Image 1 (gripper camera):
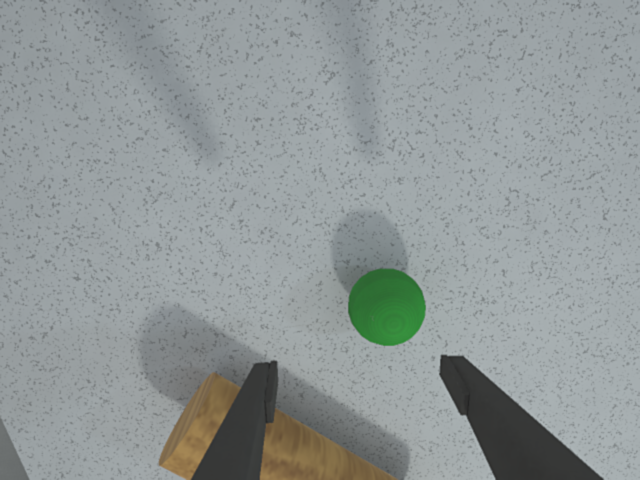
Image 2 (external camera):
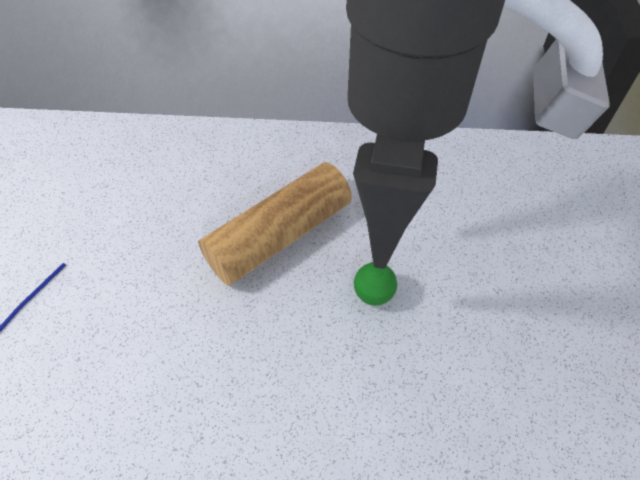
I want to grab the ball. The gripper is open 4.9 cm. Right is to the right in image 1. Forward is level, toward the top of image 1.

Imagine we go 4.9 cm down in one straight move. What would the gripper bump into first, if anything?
The ball
